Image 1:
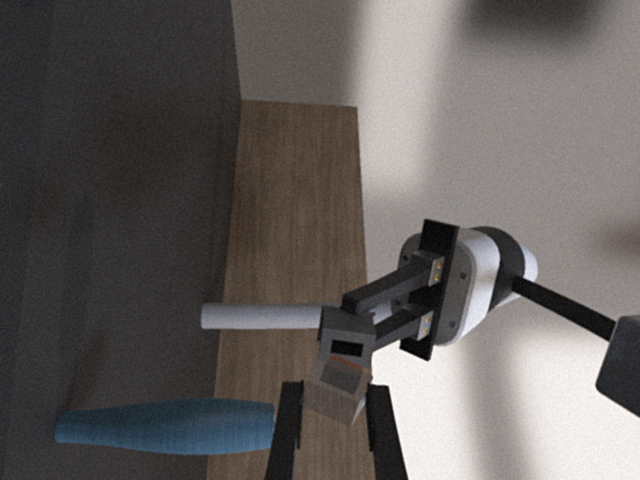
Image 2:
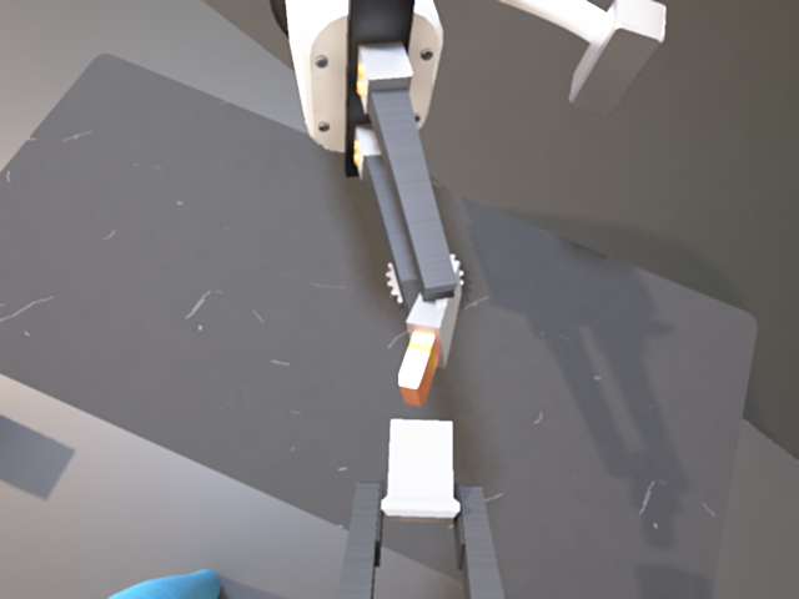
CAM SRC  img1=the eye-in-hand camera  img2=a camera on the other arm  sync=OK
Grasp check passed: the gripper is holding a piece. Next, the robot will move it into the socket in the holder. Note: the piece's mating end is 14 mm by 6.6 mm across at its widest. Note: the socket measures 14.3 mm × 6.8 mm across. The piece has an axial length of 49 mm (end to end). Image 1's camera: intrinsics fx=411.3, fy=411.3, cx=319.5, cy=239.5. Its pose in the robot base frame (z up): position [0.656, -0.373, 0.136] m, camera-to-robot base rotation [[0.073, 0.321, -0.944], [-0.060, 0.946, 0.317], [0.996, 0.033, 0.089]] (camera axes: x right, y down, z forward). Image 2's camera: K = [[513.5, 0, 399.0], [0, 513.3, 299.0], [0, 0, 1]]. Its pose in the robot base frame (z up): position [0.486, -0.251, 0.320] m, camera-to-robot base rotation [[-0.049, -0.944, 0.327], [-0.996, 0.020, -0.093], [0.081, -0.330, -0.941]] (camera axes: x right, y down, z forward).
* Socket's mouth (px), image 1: (346, 348)
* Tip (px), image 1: (346, 366)
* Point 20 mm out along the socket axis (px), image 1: (347, 372)
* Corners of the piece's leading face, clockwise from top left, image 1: (335, 355), (360, 365), (356, 377), (331, 366)
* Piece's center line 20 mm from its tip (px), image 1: (340, 378)
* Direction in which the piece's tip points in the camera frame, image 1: [0.17, 0.07, 0.98]
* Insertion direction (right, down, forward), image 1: [0.04, -0.23, 0.97]
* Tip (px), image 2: (410, 396)
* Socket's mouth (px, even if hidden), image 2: (419, 430)
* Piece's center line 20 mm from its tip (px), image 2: (428, 342)
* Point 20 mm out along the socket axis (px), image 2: (420, 365)
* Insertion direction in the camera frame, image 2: [-0.03, 0.89, -0.45]
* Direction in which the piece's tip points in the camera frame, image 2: [-0.30, 0.76, -0.57]
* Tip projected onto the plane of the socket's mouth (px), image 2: (409, 430)
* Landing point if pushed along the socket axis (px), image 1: (345, 354)

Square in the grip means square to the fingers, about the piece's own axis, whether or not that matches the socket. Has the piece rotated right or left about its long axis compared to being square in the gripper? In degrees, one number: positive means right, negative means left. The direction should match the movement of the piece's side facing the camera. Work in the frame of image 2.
-18

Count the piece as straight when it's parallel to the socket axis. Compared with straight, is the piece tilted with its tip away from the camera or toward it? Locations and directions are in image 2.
It's tilted with its tip toward the camera.

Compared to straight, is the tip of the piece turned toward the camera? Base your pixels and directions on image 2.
Yes

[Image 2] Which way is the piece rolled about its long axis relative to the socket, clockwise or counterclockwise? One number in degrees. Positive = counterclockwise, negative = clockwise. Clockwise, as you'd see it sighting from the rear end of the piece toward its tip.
-11

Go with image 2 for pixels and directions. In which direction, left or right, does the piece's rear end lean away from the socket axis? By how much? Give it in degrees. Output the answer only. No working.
15° right

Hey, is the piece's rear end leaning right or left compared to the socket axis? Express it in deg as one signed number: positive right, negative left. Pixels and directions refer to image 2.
15
